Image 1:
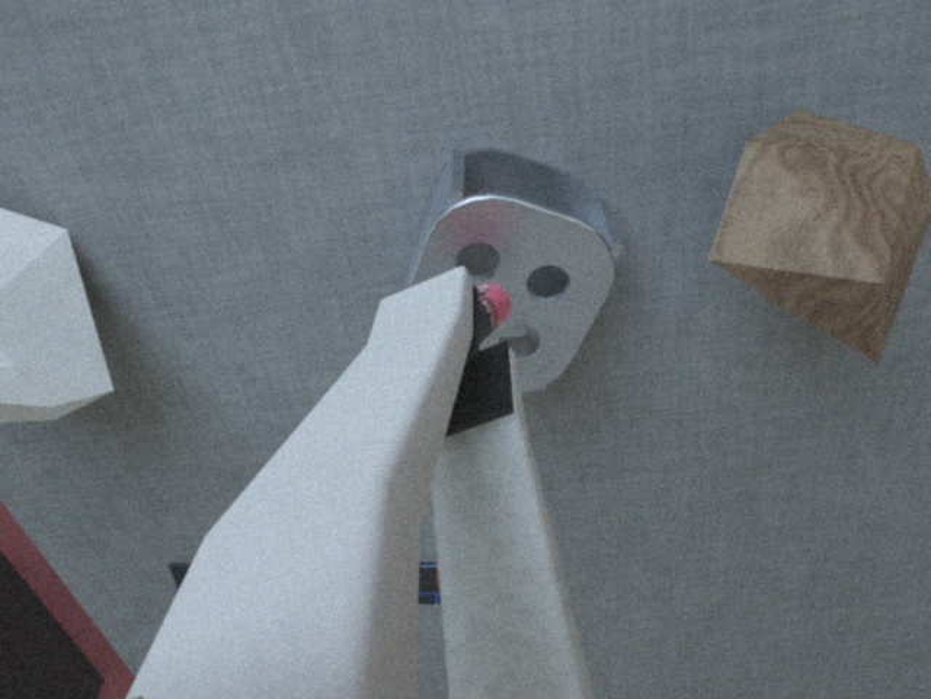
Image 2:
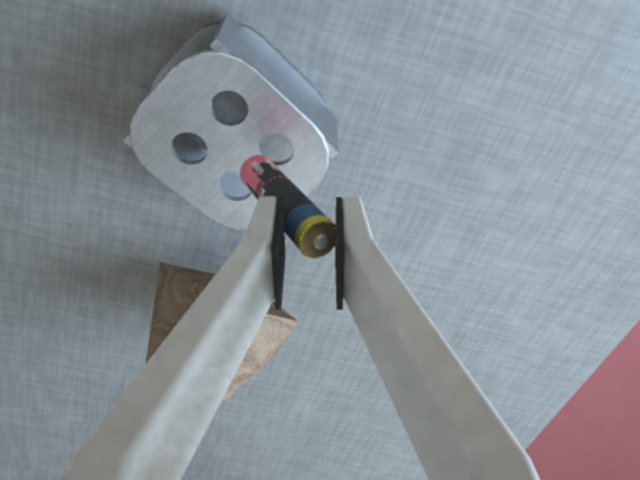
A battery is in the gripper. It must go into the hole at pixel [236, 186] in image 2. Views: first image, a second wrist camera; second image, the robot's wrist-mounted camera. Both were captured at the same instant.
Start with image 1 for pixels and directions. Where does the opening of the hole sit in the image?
[548, 284]

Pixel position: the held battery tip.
[489, 304]

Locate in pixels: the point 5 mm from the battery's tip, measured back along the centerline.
[484, 308]

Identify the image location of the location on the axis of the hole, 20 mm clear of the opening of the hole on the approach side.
[555, 329]

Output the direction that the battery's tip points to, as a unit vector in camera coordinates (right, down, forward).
[0.27, -0.26, 0.93]

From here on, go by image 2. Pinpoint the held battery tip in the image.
[256, 171]

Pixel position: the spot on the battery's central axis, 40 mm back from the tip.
[312, 232]

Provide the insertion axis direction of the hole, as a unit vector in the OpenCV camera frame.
[0.00, -0.60, 0.80]

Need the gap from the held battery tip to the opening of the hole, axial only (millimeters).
12 mm

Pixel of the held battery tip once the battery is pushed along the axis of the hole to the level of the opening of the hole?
[259, 151]

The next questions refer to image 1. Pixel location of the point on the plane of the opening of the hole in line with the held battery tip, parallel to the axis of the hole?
[488, 277]

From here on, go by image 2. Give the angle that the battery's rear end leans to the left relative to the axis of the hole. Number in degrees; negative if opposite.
-23

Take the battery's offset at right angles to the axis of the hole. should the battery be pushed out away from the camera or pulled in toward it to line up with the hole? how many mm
pushed out away from the camera, 15 mm

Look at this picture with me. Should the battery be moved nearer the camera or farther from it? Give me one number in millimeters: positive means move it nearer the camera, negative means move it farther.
-15 mm

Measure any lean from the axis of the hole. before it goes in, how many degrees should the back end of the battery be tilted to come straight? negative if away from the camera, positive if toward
-12°

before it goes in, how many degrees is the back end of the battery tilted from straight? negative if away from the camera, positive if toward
+12°
